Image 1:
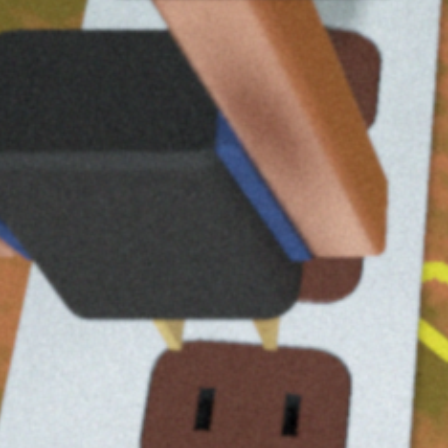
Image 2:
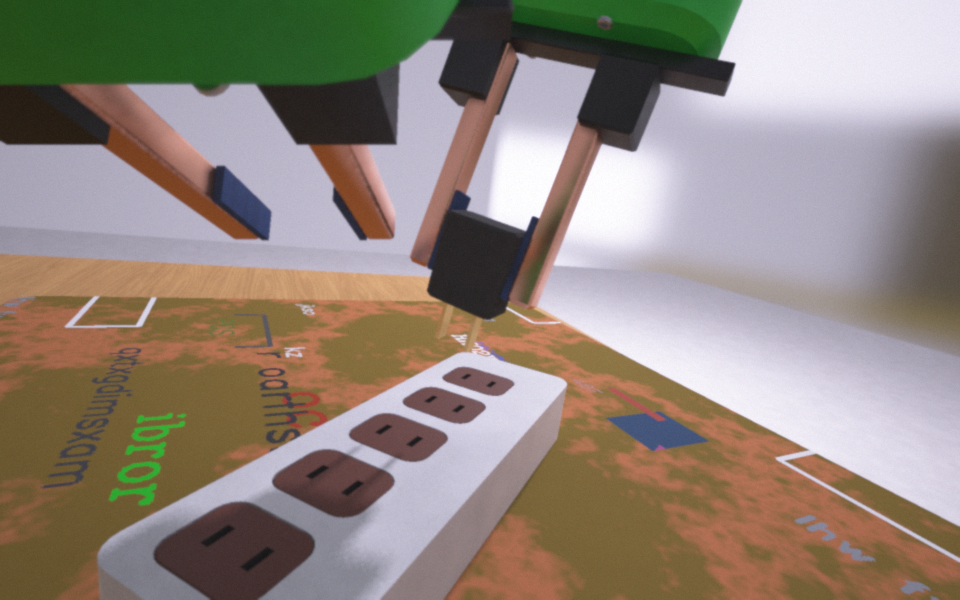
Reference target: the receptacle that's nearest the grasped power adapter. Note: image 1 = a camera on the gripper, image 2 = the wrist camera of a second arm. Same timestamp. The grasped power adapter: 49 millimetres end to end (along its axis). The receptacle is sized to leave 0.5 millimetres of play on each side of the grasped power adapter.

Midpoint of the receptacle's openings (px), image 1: x=248, y=412
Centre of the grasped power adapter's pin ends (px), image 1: x=226, y=330
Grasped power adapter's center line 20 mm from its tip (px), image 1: x=183, y=248
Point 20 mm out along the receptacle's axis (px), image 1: x=236, y=350
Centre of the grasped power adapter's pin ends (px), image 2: x=453, y=343
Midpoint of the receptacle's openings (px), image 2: x=444, y=403
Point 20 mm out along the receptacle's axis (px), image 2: x=450, y=356
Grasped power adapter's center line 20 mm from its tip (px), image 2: x=467, y=296
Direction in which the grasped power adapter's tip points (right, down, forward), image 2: [-0.27, 0.91, 0.30]
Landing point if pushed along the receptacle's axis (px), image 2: x=446, y=404
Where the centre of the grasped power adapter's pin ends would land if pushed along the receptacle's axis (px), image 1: x=243, y=411
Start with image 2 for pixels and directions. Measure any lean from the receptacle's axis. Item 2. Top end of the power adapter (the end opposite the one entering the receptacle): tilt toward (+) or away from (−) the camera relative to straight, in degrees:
5°
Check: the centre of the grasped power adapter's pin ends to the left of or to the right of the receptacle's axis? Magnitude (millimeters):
Right, 0.7 mm
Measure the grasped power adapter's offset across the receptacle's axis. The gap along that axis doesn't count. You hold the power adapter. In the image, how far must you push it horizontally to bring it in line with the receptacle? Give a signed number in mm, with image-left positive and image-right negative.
+0.7 mm
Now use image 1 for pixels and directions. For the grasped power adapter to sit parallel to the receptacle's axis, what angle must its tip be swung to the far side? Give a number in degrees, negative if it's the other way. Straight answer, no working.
+3
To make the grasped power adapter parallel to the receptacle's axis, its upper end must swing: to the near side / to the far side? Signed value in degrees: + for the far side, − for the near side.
-3
